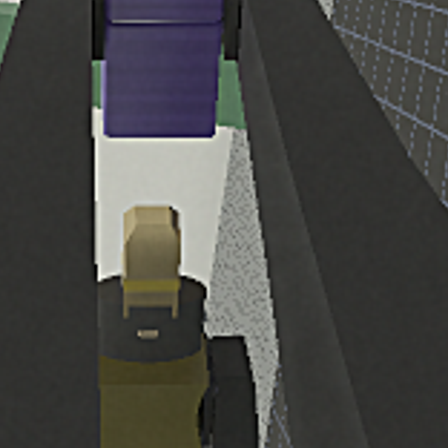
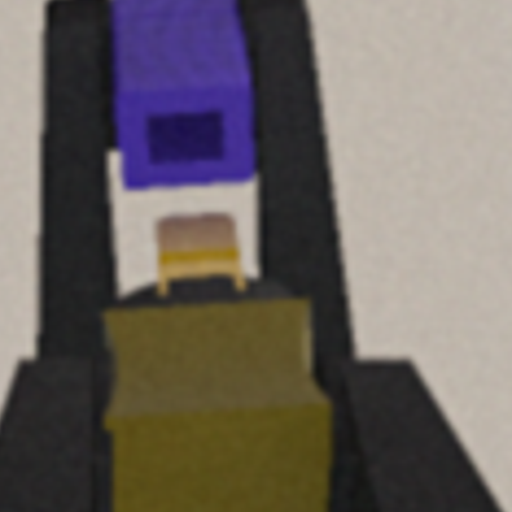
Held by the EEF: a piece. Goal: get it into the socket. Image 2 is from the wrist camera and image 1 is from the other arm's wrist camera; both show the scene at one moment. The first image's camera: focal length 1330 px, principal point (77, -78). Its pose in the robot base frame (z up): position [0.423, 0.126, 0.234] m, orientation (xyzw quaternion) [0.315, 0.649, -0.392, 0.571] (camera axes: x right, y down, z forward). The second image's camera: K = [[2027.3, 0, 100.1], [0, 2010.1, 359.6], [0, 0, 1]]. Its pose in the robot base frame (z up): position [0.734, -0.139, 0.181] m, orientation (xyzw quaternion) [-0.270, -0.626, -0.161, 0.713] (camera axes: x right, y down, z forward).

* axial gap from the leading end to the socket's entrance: 19 mm
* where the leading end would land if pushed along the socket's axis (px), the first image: (156, 108)
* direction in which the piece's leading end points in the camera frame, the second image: [0.00, -0.49, 0.87]
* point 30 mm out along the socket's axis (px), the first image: (151, 267)

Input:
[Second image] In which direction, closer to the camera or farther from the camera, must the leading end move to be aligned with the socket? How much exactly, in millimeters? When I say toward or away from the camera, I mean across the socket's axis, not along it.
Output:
0 mm
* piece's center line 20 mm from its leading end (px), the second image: (203, 318)
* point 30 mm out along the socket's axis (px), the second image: (199, 284)
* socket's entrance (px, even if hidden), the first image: (157, 107)

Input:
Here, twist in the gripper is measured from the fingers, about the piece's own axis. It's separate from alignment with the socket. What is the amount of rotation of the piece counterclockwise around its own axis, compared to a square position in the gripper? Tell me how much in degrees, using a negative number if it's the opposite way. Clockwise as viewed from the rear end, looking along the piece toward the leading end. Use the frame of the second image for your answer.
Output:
4.4
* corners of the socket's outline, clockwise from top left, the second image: (145, 116), (222, 111), (224, 160), (149, 165)
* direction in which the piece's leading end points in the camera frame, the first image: [0.00, -0.80, -0.59]
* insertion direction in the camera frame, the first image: [0.00, -0.87, -0.49]

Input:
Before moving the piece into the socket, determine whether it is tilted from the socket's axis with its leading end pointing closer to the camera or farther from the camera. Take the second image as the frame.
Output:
farther
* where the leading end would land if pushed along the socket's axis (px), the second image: (185, 138)
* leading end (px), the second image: (194, 230)
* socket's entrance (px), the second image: (185, 138)
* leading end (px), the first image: (153, 214)
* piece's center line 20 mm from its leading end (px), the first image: (149, 301)
